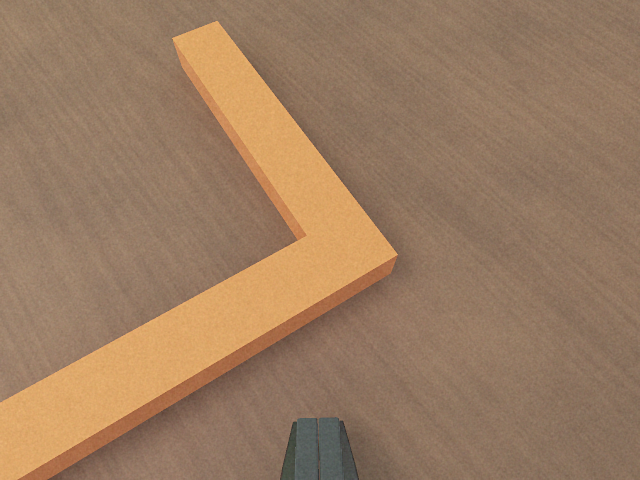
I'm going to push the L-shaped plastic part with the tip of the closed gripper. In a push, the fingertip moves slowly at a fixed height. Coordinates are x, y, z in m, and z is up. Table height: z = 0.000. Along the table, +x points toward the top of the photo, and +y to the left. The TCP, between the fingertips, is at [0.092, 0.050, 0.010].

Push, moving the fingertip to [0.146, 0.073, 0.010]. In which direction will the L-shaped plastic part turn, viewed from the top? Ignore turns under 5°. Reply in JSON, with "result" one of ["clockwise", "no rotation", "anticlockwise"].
{"result": "no rotation"}

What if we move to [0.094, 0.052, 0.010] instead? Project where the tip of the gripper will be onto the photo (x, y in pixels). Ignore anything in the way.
[310, 433]
